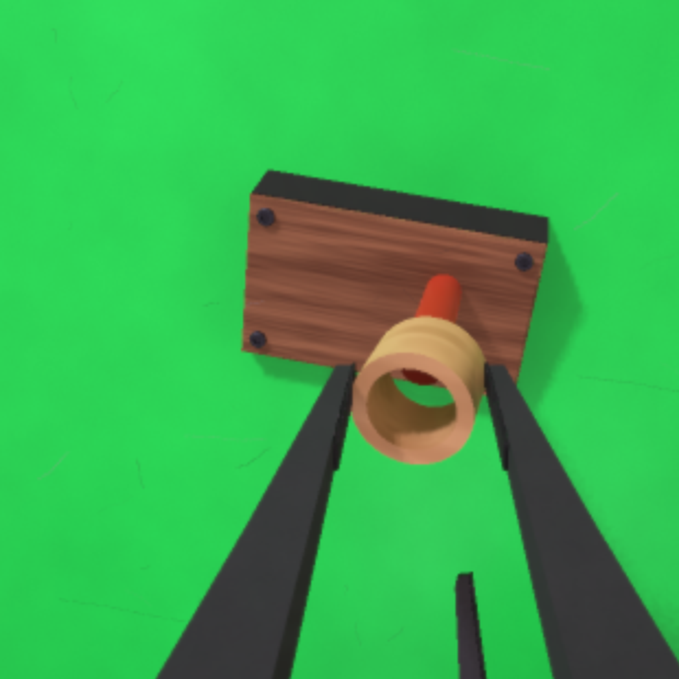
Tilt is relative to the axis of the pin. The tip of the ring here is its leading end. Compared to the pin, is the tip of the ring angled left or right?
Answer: Right.
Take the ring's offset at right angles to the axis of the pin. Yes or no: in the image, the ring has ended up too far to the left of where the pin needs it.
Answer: No
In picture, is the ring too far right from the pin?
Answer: Yes
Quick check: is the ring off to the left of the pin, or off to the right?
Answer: It's off to the right.
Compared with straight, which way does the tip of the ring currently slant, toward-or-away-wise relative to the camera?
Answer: Toward the camera
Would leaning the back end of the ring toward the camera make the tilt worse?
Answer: No
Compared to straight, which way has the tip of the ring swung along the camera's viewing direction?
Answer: Toward the camera
